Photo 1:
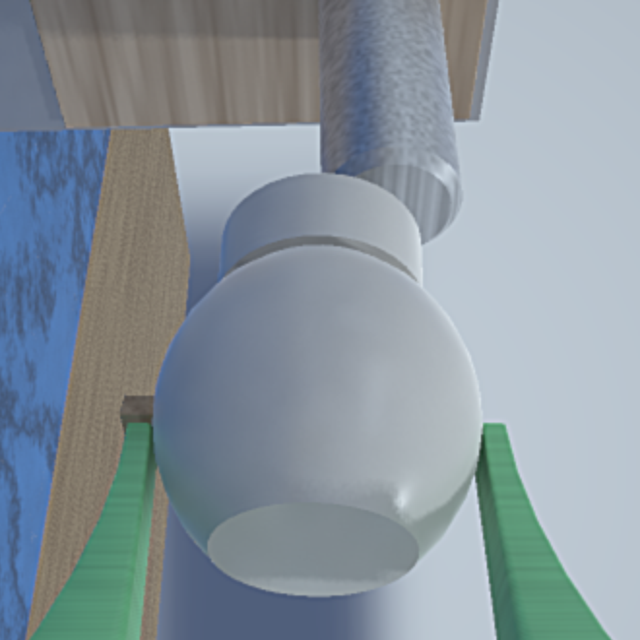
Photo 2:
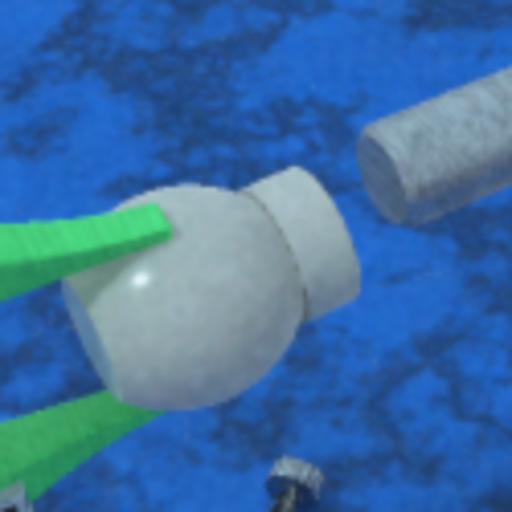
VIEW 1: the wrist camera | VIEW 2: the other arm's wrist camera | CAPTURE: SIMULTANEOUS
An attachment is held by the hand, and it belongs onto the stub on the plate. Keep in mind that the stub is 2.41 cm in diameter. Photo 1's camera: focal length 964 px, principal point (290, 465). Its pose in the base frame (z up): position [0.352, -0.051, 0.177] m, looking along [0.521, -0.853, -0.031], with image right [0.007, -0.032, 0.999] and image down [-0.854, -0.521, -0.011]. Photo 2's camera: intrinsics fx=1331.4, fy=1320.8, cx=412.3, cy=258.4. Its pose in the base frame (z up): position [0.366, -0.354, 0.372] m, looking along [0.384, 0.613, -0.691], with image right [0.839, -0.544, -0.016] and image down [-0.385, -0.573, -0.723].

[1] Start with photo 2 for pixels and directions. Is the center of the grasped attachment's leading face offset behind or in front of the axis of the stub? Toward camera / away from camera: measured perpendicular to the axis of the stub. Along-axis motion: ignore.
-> behind
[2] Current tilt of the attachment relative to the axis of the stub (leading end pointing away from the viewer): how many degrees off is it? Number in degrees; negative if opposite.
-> -1
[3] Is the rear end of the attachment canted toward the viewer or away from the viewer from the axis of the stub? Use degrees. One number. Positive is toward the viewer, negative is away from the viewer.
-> -1
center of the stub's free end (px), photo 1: (391, 210)
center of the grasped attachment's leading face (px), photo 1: (321, 248)
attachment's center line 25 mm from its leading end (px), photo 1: (317, 374)
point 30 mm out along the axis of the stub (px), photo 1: (401, 350)
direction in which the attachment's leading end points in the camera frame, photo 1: [0.04, -0.86, 0.52]
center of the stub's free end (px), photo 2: (381, 180)
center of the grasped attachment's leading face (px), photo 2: (322, 233)
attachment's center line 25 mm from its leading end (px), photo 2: (219, 281)
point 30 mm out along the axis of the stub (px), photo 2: (255, 233)
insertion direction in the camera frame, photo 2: [0.84, -0.39, 0.38]
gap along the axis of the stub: 13 mm
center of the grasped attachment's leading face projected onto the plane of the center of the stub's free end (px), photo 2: (372, 211)
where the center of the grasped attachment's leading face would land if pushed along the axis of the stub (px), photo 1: (320, 192)
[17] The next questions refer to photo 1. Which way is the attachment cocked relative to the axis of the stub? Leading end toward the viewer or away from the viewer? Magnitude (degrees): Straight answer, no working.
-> 0°
